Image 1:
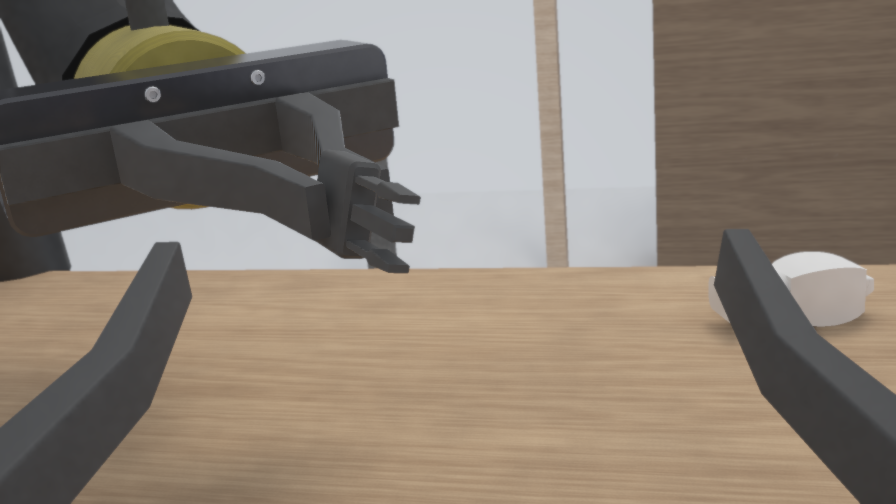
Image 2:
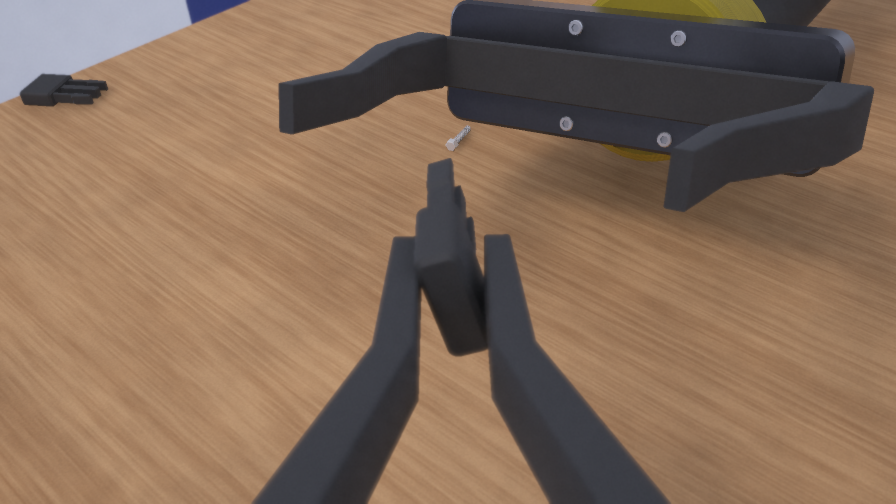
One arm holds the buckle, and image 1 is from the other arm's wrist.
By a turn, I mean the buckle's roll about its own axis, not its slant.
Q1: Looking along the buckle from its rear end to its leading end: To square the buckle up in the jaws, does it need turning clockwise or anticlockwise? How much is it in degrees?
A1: Clockwise, 16°
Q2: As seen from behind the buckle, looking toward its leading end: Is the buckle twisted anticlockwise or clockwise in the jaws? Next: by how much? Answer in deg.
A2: Anticlockwise, 16°
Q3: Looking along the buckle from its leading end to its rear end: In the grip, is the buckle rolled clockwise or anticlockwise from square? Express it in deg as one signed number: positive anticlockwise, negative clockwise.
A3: -16
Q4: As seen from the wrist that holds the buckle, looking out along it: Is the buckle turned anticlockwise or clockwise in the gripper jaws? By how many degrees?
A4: Anticlockwise, 16°
